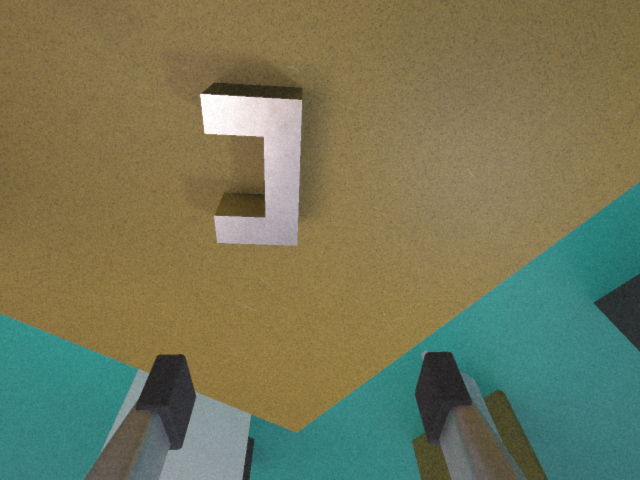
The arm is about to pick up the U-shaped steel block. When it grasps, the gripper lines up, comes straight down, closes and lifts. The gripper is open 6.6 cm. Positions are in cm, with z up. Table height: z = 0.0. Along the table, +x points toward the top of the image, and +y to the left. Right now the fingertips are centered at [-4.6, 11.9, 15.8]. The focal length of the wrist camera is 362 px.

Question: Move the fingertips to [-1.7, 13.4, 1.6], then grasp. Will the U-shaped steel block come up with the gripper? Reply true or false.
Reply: false

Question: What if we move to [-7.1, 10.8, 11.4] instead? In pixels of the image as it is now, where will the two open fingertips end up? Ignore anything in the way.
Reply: [256, 323] and [409, 322]

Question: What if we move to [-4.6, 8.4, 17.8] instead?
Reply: [313, 441] and [575, 436]

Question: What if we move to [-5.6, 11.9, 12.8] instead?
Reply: [218, 323] and [394, 322]

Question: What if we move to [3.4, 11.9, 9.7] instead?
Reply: [194, 42] and [406, 46]

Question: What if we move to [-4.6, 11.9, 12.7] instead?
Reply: [214, 302] and [397, 301]

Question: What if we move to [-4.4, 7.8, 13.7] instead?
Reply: [329, 314] and [522, 313]

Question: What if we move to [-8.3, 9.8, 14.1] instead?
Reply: [276, 395] and [446, 392]

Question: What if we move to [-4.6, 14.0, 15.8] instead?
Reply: [117, 378] and [347, 375]
